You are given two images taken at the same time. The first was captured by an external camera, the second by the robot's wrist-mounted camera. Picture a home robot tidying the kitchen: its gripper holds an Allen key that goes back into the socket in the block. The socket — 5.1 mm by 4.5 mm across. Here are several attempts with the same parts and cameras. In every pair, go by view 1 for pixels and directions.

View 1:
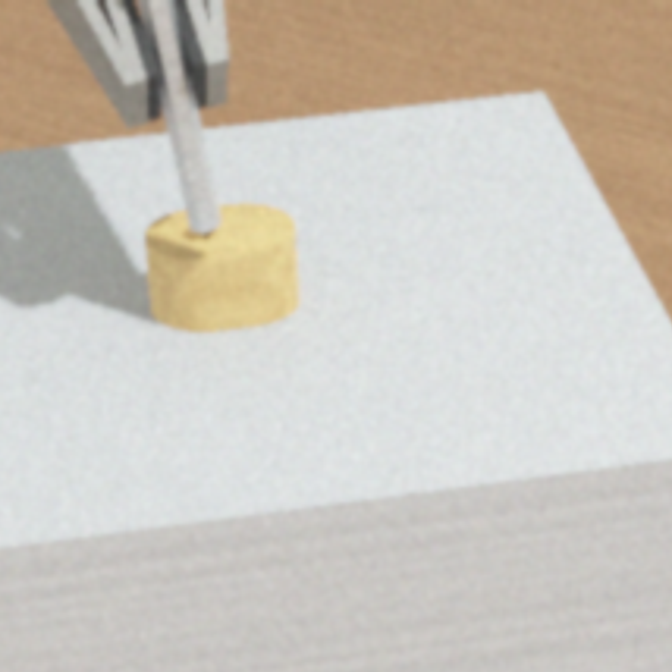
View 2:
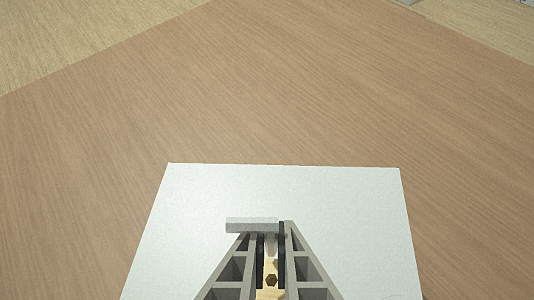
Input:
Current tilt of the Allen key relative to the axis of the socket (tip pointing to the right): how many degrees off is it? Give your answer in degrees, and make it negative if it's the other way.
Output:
7
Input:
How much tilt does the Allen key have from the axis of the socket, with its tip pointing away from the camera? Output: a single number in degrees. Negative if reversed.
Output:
-6
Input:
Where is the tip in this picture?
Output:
(206, 227)
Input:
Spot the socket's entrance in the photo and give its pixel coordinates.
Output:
(197, 233)

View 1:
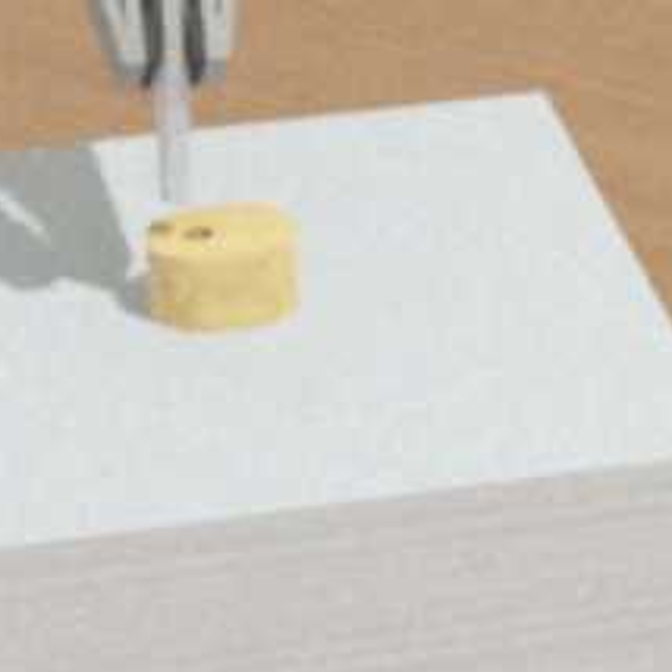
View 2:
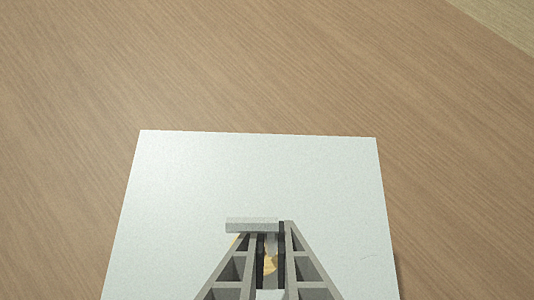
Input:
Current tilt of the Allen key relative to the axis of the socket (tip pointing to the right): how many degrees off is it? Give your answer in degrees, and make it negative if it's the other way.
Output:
-3
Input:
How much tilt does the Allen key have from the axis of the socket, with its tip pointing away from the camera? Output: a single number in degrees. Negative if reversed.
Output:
5
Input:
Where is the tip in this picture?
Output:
(175, 197)
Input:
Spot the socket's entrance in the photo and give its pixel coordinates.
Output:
(197, 233)

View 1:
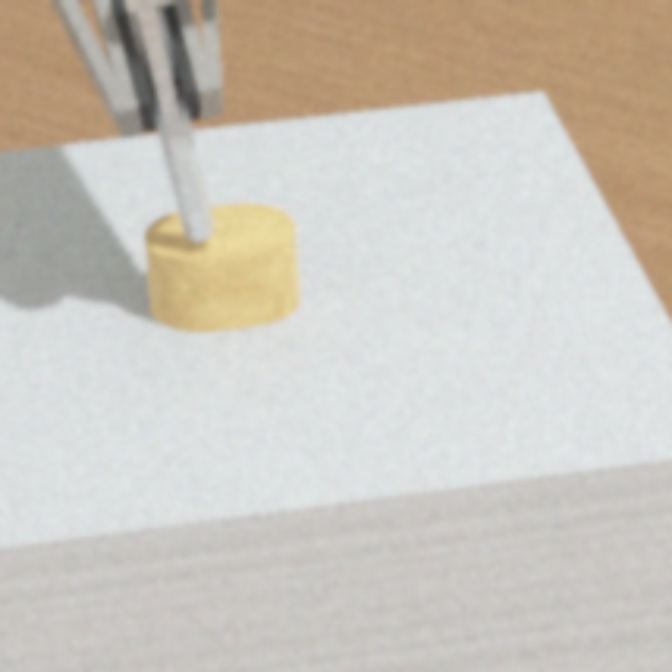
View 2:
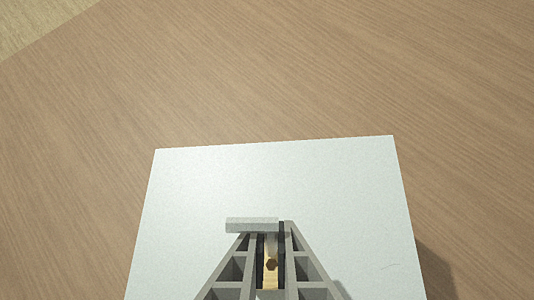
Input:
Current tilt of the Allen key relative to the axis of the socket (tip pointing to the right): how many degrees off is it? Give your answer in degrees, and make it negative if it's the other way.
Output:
8
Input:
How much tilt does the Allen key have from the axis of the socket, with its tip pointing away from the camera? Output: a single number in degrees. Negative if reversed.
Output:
4
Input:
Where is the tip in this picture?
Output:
(200, 234)
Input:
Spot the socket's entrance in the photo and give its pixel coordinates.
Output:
(197, 233)

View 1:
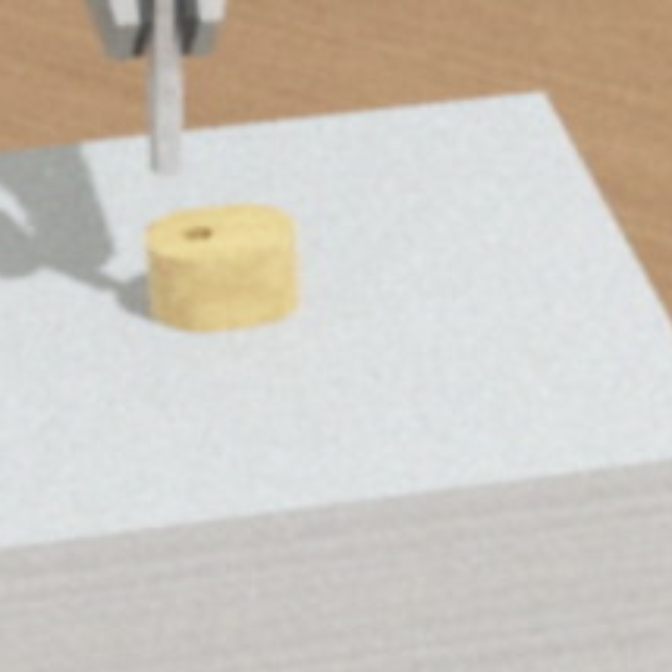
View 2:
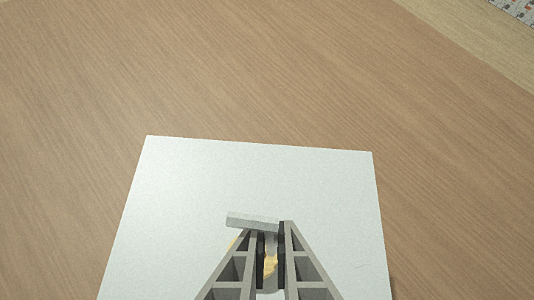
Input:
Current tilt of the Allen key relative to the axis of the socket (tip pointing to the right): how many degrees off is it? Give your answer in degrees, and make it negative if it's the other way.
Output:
-4
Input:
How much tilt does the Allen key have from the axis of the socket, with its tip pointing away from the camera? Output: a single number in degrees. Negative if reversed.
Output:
-1
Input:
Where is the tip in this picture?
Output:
(166, 171)
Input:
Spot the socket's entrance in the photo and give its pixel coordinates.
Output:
(197, 233)
